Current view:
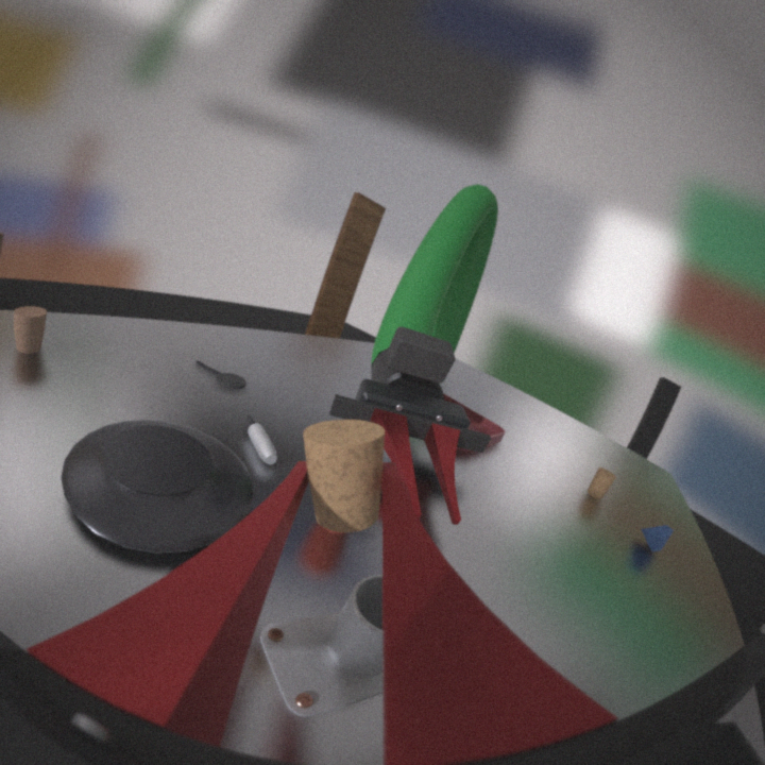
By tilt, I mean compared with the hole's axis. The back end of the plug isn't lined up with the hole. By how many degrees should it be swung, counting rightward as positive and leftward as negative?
+21°

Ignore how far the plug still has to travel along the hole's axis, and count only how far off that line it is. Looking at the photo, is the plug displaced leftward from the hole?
Yes

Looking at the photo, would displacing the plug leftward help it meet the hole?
No

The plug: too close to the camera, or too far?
Too far

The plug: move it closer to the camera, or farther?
Closer

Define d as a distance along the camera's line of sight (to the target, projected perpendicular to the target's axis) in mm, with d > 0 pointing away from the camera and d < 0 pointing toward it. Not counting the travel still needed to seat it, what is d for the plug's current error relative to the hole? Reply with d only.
14.0
